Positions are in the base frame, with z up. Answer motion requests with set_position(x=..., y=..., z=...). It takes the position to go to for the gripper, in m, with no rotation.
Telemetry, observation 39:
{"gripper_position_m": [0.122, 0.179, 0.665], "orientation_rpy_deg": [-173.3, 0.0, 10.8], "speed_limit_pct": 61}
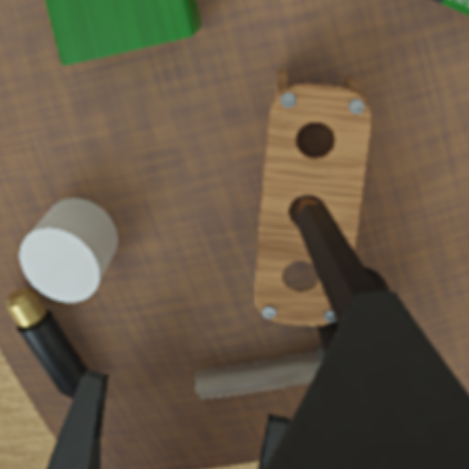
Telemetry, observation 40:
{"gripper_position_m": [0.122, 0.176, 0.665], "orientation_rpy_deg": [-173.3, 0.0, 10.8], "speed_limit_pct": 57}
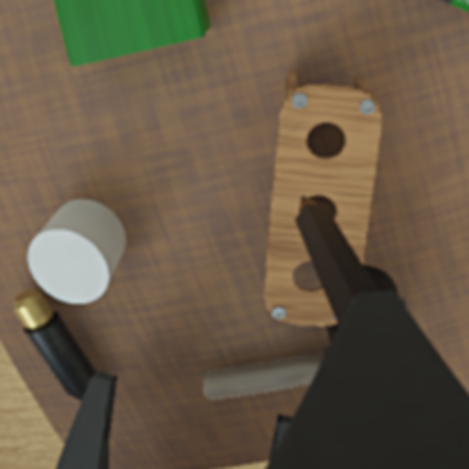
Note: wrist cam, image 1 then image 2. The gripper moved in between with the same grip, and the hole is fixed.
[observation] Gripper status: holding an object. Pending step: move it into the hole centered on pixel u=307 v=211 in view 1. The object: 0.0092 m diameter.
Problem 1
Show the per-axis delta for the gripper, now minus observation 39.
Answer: [0.000, -0.003, 0.000]
